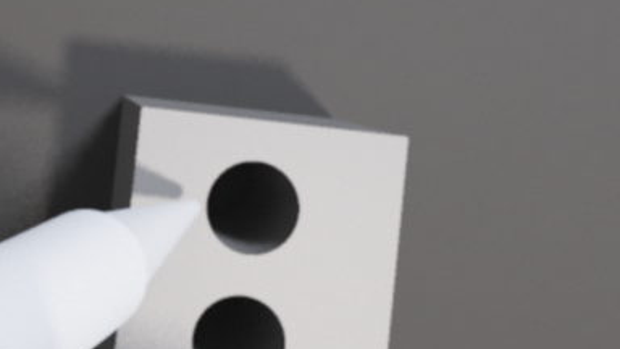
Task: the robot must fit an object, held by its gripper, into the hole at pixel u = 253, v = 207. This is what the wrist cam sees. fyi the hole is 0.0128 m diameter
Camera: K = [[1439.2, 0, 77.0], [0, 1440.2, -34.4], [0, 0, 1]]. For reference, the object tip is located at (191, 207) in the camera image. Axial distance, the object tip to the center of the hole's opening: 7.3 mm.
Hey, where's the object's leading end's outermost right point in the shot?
(199, 207)
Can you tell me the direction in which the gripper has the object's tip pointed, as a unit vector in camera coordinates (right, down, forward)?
[0.30, 0.02, 0.95]
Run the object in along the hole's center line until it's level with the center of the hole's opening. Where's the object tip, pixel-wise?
(186, 201)
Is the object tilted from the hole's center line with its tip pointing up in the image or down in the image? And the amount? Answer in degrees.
Up, 2.0°
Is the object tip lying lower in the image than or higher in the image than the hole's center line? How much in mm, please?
Higher, 1 mm
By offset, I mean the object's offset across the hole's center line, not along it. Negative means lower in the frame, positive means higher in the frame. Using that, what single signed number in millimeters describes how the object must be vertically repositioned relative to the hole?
-1 mm
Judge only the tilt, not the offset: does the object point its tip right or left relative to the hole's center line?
Right
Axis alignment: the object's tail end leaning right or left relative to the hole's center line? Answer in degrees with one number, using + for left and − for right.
18.5
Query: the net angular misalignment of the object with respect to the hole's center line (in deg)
18.6°
